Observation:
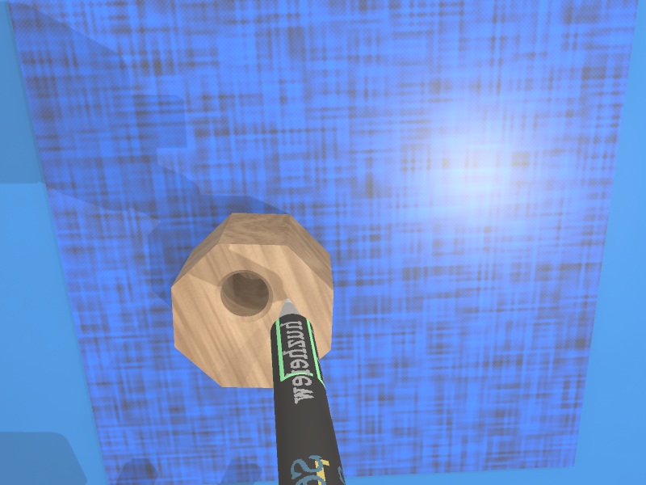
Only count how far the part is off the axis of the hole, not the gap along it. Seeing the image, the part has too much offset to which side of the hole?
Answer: The right

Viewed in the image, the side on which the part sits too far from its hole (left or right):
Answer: Right

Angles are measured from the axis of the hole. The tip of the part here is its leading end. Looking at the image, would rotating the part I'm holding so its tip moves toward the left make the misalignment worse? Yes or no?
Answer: Yes

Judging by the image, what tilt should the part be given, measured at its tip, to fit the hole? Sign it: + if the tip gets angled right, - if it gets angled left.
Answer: 5.3°

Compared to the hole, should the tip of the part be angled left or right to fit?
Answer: Right.
